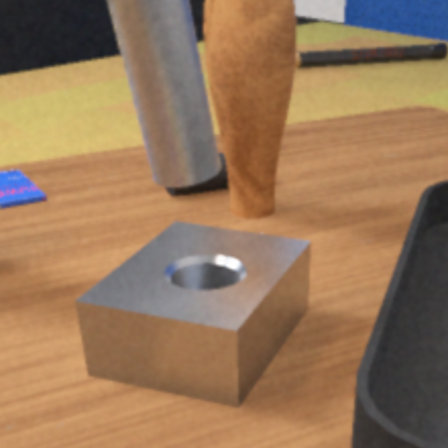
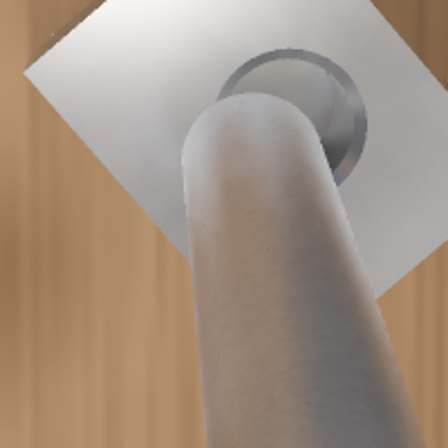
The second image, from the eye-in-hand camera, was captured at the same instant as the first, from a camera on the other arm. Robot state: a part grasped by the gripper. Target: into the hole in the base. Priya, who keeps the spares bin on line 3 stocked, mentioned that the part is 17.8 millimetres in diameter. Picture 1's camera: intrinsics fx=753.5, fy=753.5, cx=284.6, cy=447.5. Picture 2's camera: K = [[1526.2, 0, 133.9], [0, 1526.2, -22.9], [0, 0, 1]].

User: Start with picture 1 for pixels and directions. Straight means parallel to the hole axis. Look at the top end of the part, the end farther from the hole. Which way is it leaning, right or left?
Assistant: Left
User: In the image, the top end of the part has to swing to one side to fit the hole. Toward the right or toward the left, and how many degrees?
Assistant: Toward the right, 9°
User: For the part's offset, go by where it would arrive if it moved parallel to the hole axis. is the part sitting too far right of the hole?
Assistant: no
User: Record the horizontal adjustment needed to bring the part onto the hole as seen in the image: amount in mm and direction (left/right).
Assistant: 3.2 mm right
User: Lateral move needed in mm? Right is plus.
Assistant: 3.2 mm
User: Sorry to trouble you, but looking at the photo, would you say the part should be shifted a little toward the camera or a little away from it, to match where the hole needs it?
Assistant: toward
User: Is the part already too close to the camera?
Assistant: No
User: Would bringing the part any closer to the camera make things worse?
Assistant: No
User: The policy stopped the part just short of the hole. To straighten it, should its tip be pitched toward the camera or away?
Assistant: Its tip should be pitched toward the camera.
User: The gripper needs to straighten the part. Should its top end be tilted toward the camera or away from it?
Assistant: away
